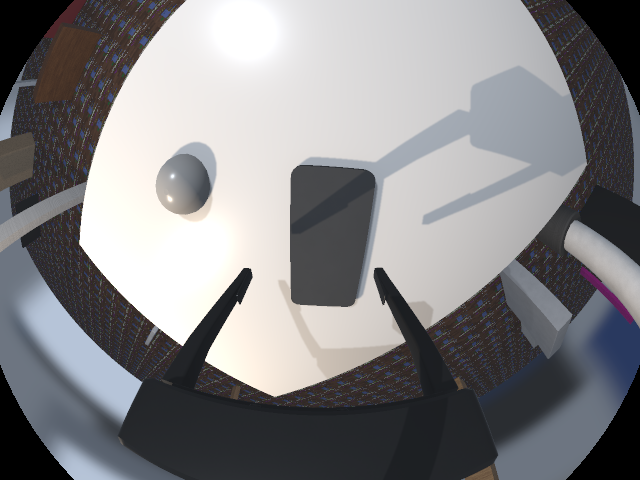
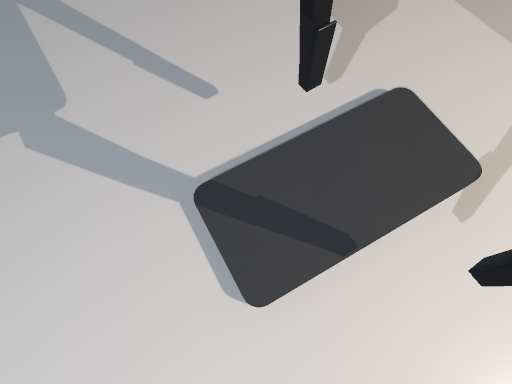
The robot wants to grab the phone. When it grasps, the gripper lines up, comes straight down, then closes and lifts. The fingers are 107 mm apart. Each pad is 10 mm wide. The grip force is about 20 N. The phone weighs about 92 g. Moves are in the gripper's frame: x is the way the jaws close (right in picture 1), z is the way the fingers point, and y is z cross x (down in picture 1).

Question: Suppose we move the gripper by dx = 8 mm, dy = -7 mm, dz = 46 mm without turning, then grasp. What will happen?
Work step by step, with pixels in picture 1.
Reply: Open fingertips: [270, 242] and [372, 241]
Their height above the table: 3 mm
Way in: clear.
The fingers overlap it by 7 mm from their tips.
Width at the pads: 77 mm
Once gripped, the pads press on it head-on.
Weight: about 92 g
Center of mass: [327, 245], 3 mm horizontally from the middle of where it's gripped
The pads can hold that.
Answer: It's held firmly, and lifts cleanly.

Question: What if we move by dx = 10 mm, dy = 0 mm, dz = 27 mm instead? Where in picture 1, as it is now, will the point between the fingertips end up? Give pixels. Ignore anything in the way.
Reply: [323, 257]

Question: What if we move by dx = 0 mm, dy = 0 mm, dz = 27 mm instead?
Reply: [313, 257]
